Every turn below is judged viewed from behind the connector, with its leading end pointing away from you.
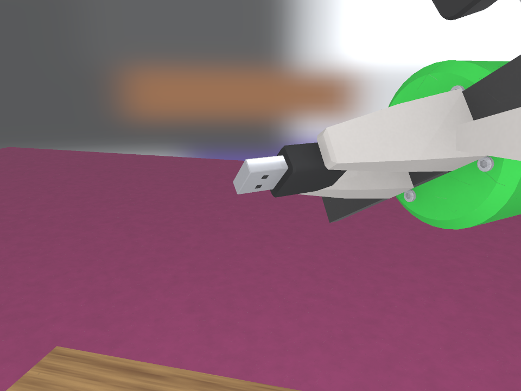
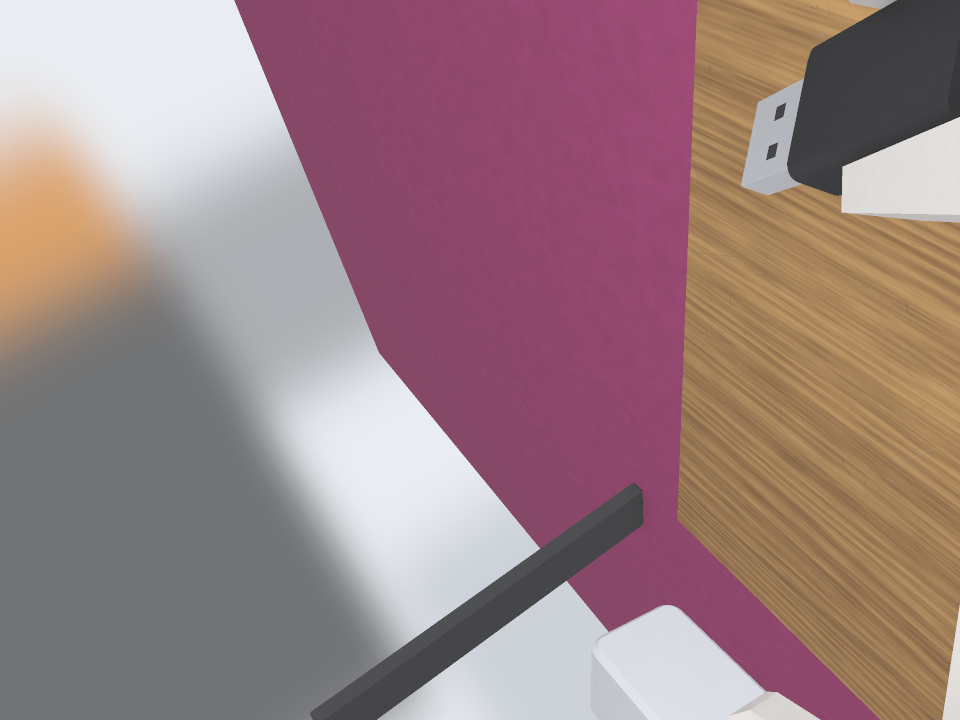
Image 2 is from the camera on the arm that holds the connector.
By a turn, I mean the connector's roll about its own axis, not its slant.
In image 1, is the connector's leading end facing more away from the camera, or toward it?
toward

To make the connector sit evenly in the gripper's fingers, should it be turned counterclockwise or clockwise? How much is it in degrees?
counterclockwise, 12°

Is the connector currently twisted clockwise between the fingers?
yes
